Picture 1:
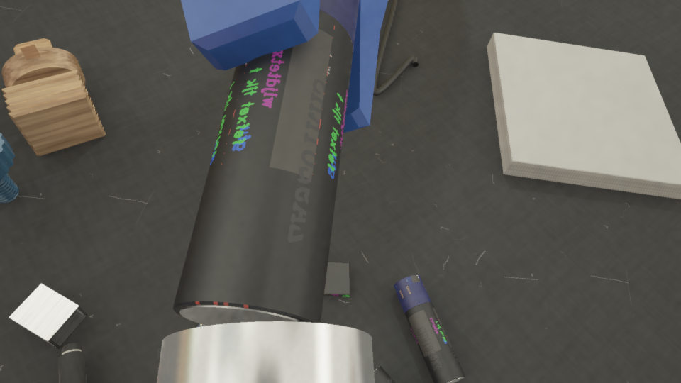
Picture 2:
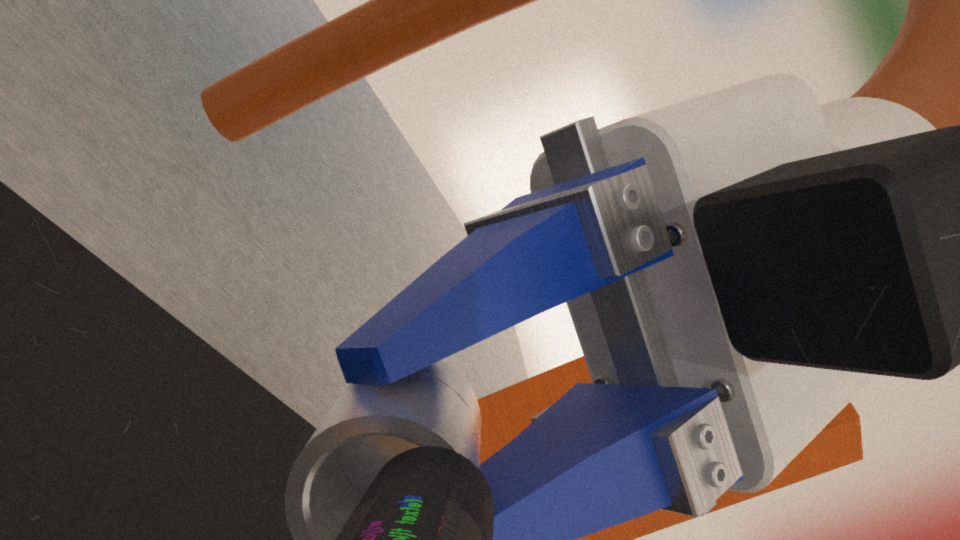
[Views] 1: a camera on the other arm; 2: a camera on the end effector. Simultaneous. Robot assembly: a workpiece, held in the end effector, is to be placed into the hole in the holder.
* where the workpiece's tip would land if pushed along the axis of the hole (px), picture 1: (246, 334)
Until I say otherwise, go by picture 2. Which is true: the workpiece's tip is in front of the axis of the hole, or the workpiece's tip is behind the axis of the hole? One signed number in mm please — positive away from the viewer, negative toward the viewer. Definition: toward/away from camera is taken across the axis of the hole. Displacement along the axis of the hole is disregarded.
-2.4
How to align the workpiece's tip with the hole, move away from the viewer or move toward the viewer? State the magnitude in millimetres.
2.4 mm away
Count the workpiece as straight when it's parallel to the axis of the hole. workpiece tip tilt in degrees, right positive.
4
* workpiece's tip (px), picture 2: (430, 509)
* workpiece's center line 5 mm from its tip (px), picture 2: (426, 523)
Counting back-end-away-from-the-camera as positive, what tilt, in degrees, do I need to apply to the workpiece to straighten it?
7 degrees
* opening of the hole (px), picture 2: (380, 506)
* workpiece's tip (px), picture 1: (247, 323)
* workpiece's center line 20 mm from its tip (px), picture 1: (273, 182)
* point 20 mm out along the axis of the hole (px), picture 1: (273, 211)
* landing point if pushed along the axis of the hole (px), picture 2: (431, 504)
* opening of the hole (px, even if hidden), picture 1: (270, 343)
